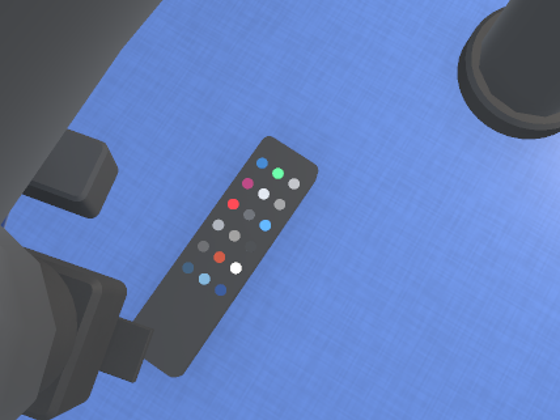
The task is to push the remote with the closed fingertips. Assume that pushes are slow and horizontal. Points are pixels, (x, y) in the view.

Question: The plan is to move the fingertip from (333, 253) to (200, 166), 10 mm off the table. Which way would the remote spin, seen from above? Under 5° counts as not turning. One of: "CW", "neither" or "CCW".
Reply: CCW
